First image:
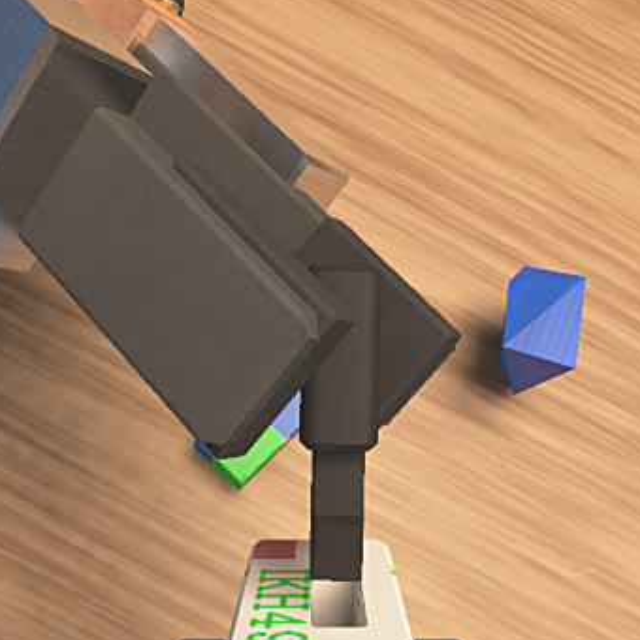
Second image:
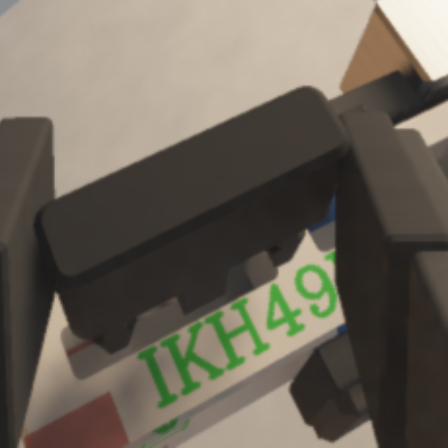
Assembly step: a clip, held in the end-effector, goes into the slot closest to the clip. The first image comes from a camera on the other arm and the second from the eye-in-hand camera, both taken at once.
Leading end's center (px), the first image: (335, 556)
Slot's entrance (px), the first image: (336, 585)
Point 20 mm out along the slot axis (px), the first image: (337, 449)
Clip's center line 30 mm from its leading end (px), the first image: (339, 342)
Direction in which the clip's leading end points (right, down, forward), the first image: [-0.02, 1.00, 0.08]
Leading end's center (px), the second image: (194, 283)
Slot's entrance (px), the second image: (172, 302)
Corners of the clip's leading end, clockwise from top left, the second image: (91, 308), (272, 217), (294, 259), (109, 356)
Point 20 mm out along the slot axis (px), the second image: (184, 254)
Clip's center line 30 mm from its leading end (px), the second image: (196, 205)
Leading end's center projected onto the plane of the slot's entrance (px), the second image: (191, 295)
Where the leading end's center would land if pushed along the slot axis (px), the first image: (335, 592)
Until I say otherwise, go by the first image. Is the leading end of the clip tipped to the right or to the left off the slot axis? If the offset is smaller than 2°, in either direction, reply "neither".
neither
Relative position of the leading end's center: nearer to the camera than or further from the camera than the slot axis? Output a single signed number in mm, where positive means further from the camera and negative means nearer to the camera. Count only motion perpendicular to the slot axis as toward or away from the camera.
-2.9
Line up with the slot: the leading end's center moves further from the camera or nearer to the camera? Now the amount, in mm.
Further, 2.9 mm
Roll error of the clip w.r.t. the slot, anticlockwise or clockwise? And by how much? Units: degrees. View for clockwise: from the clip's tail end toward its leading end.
Clockwise, 0.9°
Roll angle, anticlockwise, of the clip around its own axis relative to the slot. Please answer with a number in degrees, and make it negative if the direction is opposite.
-0.9
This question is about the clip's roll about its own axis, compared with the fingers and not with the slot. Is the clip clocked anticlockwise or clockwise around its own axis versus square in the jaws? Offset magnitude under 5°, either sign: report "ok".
Anticlockwise
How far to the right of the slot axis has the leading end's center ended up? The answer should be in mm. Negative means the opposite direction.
-0.2
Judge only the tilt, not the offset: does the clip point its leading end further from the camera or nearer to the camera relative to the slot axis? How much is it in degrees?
Nearer, 4.9°
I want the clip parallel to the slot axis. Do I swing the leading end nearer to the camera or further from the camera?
Further
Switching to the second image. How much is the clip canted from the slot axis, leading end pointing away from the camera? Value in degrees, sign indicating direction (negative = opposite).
+2.4
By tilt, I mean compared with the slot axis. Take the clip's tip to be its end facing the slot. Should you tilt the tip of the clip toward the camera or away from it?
toward
